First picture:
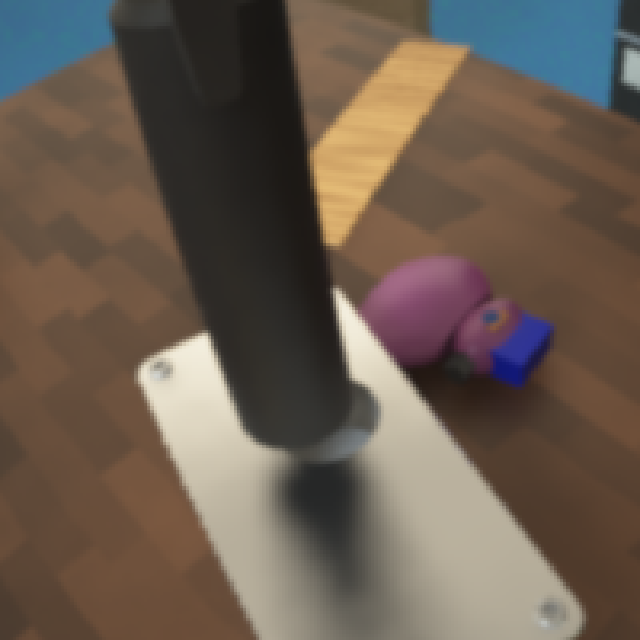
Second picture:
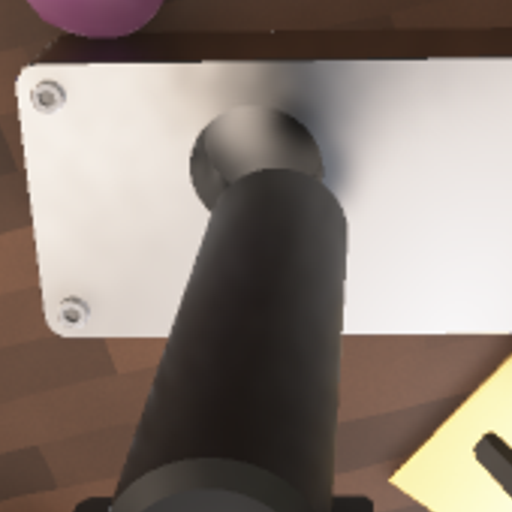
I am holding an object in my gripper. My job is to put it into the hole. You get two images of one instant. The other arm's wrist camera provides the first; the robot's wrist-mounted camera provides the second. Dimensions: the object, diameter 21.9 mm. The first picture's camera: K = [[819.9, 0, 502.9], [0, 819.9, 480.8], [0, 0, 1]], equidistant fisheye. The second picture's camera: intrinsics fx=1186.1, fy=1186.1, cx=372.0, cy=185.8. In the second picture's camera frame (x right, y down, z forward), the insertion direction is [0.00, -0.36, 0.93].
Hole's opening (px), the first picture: (325, 417)
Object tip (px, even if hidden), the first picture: (297, 409)
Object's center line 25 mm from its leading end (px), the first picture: (269, 310)
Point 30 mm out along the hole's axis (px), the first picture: (298, 307)
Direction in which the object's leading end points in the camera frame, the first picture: [-0.01, 0.57, 0.82]
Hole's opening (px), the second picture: (256, 169)
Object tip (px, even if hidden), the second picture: (279, 228)
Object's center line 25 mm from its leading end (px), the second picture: (265, 298)
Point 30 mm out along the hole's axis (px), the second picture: (236, 242)
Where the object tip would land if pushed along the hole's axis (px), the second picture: (284, 203)
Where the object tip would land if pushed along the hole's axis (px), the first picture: (307, 445)
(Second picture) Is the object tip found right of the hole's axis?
Yes
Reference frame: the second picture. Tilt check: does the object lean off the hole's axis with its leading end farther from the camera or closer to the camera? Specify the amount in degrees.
0°
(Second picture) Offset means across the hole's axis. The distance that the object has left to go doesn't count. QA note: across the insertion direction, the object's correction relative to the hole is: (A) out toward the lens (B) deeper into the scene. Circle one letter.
A
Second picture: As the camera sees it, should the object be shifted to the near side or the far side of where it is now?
the near side
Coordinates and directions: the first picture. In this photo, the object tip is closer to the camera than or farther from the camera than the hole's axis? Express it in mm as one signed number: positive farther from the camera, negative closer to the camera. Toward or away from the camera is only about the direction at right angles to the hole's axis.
-6
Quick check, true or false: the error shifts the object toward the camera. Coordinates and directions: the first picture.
True
